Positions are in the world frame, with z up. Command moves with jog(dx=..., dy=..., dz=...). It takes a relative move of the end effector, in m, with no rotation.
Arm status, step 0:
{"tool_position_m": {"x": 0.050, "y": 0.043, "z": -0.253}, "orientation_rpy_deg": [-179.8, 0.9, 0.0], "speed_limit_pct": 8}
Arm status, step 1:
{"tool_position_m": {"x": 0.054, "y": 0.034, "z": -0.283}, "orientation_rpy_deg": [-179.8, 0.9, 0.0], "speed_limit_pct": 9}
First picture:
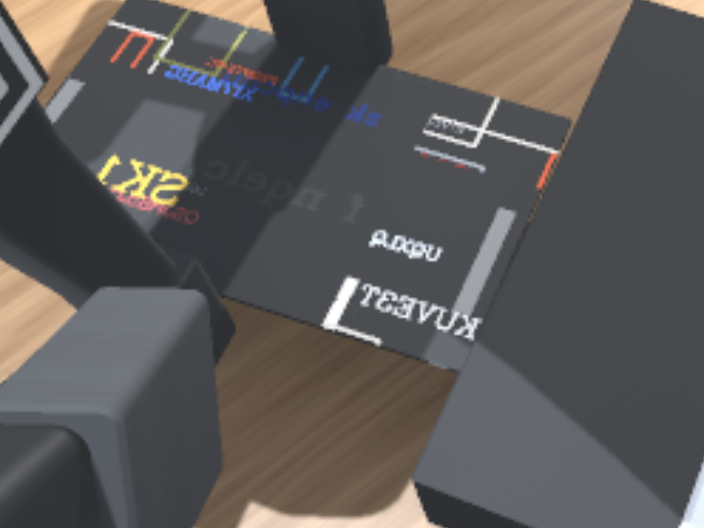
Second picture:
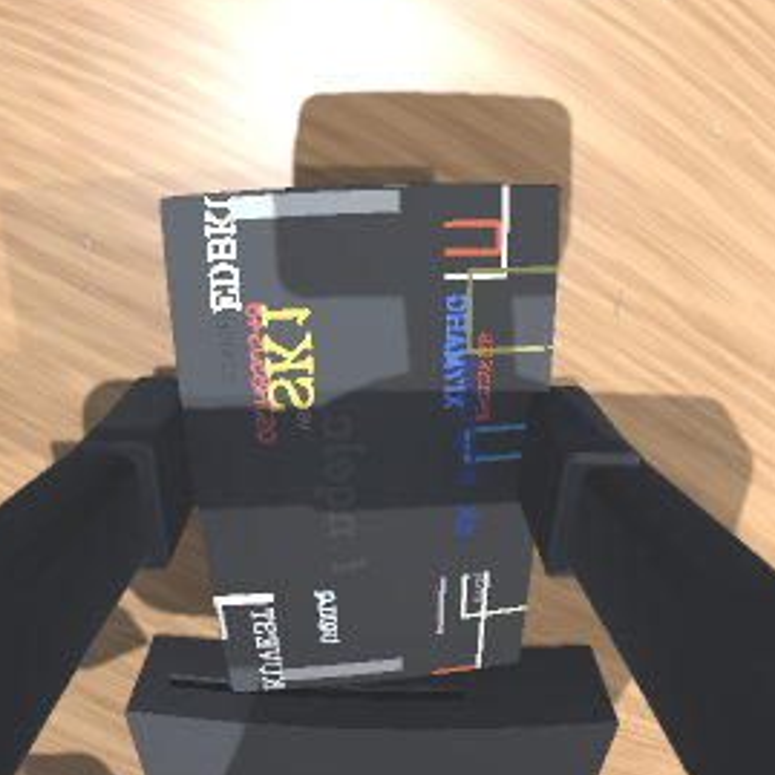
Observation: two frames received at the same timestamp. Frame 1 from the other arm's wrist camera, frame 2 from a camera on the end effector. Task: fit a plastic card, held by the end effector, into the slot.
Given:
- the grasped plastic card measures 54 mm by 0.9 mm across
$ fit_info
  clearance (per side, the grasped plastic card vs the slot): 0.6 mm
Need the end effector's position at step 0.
{"x": 0.050, "y": 0.043, "z": -0.253}
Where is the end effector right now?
{"x": 0.054, "y": 0.034, "z": -0.283}
